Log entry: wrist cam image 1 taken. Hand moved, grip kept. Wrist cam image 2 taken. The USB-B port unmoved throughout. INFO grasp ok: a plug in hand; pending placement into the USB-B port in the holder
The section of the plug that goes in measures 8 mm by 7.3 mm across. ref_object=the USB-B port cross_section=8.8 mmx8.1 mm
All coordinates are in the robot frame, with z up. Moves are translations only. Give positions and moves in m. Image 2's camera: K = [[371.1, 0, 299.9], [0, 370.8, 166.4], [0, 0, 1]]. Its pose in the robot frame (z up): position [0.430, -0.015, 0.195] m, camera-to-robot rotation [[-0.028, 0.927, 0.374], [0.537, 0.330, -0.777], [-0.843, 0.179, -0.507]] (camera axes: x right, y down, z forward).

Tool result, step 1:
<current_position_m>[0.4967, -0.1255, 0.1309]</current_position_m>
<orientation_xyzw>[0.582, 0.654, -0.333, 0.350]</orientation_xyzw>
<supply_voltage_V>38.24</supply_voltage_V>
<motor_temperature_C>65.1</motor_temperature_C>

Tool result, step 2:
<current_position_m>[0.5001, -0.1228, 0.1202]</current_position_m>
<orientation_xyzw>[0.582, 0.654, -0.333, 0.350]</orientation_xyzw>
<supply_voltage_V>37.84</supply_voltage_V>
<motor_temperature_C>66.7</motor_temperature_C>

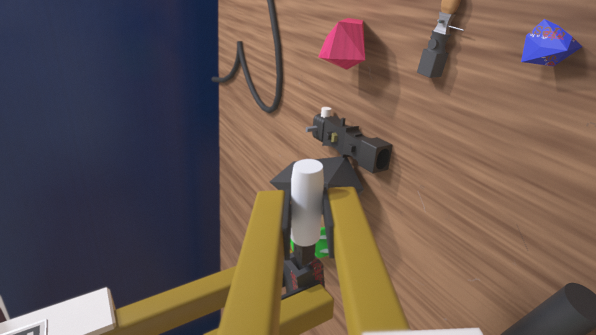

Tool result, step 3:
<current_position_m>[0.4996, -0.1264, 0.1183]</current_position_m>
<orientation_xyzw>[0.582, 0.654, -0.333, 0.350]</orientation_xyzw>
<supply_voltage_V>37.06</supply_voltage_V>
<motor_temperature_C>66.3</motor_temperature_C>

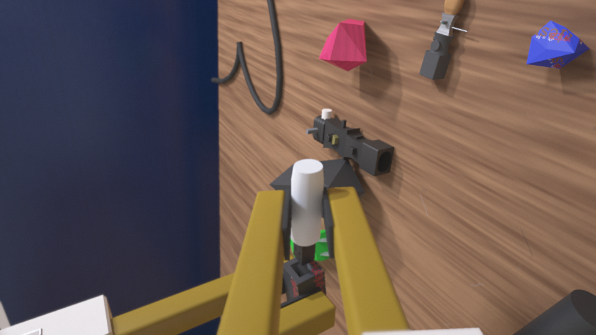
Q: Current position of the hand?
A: [0.4996, -0.1264, 0.1183]
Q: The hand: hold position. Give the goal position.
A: [0.4996, -0.1264, 0.1183]
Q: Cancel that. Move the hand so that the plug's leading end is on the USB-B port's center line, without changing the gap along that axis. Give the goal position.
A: [0.5001, -0.1250, 0.1206]
